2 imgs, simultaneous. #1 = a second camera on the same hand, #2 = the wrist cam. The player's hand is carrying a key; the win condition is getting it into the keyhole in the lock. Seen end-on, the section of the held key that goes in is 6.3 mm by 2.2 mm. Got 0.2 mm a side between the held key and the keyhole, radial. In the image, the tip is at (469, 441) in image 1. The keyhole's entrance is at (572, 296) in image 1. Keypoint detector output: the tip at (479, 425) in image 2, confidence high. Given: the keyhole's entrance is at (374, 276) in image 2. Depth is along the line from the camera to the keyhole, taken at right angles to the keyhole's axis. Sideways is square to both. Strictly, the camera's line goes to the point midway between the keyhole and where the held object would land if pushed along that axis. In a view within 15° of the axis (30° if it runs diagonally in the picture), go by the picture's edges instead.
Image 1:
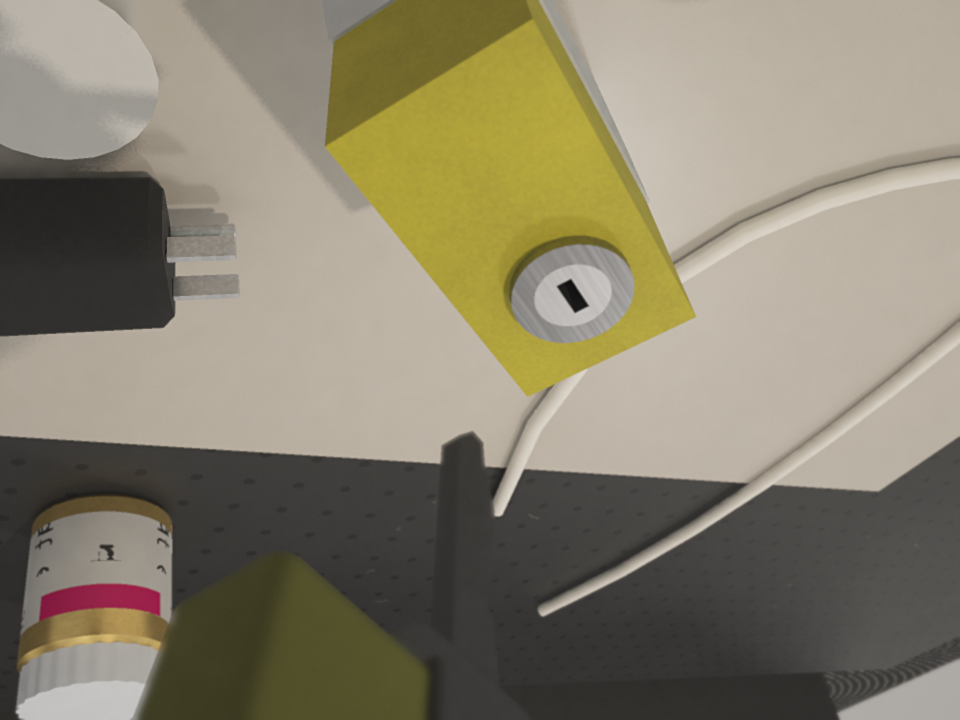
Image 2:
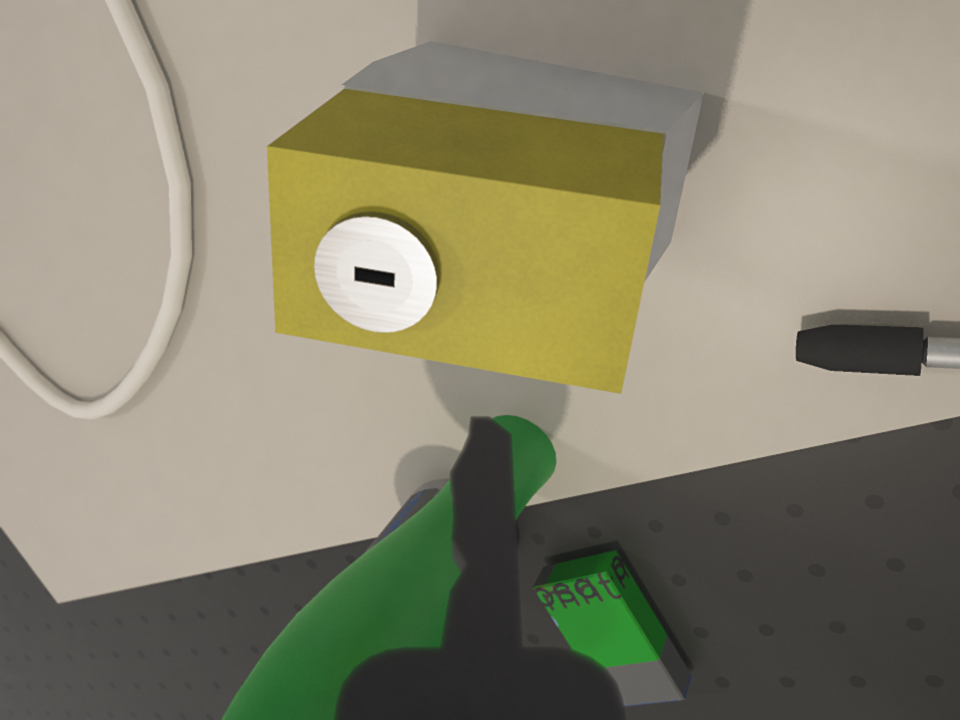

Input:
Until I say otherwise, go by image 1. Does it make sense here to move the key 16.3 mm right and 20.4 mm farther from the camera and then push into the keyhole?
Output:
No. Tilt the key's back end 3° right and 11° farther from the camera, pivoting on its tip. Twist it 5° clockwise, as seen from its back end. Then make that move, and slide it straight in.
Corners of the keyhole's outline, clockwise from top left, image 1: (555, 285), (571, 278), (589, 306), (574, 313)
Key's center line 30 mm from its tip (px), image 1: (465, 687)
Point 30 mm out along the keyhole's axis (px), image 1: (611, 436)
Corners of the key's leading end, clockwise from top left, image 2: (470, 416), (489, 416), (489, 433), (470, 433)
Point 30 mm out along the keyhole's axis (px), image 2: (304, 377)
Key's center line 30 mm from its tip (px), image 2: (479, 669)
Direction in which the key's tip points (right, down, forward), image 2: [0.00, -0.54, 0.84]
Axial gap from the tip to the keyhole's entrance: 44.7 mm
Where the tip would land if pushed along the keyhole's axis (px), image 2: (538, 251)
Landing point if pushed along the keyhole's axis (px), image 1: (443, 209)
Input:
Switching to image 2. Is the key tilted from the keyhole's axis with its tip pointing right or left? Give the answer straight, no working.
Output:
Left
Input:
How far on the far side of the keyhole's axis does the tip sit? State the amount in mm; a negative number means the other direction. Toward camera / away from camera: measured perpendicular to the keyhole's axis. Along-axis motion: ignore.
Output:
-16.8
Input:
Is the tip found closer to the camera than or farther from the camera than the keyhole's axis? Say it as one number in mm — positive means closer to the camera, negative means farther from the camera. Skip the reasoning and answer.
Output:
16.8
